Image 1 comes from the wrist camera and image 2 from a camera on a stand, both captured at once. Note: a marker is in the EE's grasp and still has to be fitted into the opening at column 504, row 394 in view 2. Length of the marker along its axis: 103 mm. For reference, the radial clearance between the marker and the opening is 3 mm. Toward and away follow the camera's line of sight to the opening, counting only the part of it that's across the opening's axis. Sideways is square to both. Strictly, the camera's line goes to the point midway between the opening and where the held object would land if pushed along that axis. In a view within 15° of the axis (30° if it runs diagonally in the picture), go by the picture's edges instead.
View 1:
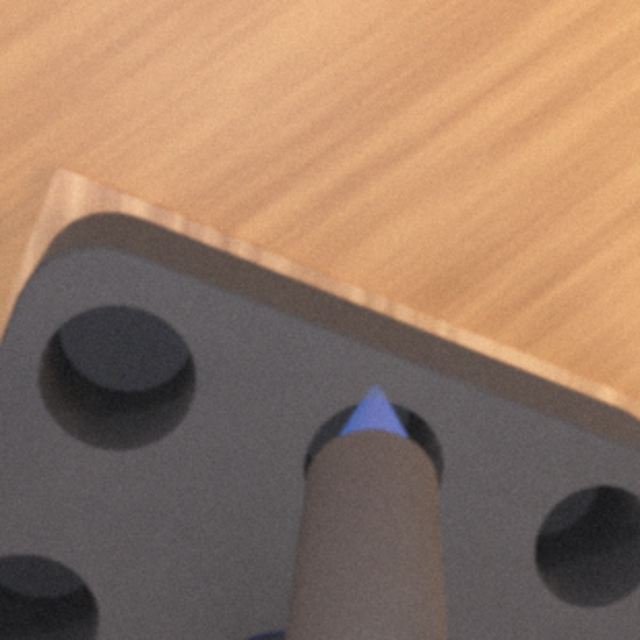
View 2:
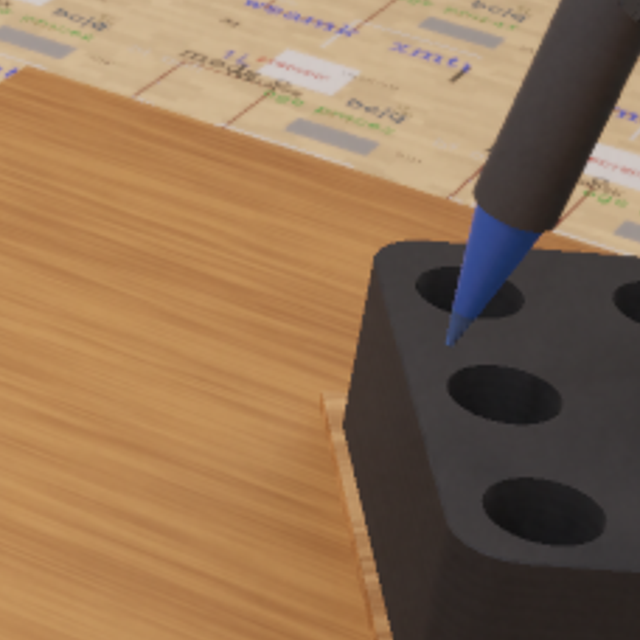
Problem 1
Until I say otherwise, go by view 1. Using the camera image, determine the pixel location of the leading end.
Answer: [375, 391]

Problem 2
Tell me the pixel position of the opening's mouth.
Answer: [374, 469]

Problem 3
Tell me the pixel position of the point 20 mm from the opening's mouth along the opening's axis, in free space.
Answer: [392, 510]

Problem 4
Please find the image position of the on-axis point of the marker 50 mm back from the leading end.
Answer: [369, 565]

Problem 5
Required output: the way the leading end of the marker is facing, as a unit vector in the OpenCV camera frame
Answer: [-0.13, -0.41, 0.90]

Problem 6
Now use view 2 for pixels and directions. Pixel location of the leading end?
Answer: [449, 343]

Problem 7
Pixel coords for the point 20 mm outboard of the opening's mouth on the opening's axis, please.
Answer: [525, 303]

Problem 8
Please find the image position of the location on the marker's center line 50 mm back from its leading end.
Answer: [558, 116]

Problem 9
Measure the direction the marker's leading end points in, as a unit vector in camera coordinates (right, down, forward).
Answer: [-0.27, 0.77, 0.58]

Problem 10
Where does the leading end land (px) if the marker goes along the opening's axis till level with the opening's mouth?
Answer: [435, 410]

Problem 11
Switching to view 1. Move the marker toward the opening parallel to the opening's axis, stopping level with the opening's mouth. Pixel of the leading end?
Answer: [363, 368]

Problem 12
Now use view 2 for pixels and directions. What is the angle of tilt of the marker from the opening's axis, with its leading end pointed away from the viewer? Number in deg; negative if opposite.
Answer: 1

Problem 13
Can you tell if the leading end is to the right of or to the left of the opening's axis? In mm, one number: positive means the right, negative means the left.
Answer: -12

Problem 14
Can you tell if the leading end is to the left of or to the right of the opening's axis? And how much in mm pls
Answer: Left, 12 mm

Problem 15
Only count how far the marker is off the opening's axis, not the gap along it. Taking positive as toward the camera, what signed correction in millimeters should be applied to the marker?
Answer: -12 mm
